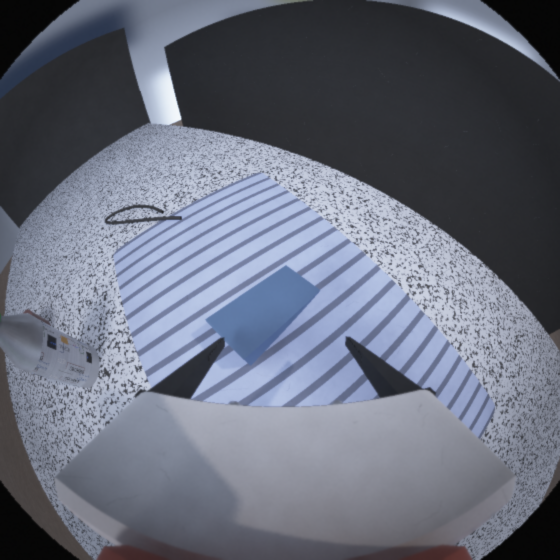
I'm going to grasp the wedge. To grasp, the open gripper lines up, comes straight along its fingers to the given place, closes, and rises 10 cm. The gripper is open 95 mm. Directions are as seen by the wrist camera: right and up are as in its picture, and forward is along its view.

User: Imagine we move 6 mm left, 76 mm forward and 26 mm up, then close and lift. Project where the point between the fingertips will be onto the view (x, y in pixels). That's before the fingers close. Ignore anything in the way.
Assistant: (277, 300)

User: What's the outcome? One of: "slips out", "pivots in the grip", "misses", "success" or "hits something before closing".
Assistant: hits something before closing
